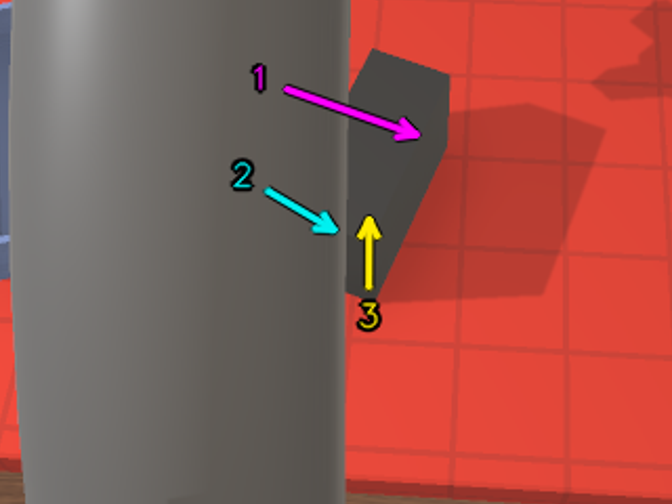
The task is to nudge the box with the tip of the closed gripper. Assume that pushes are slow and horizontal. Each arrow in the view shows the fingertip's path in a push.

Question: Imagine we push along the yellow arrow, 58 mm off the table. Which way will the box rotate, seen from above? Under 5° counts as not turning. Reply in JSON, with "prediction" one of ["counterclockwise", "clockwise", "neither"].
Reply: {"prediction": "neither"}
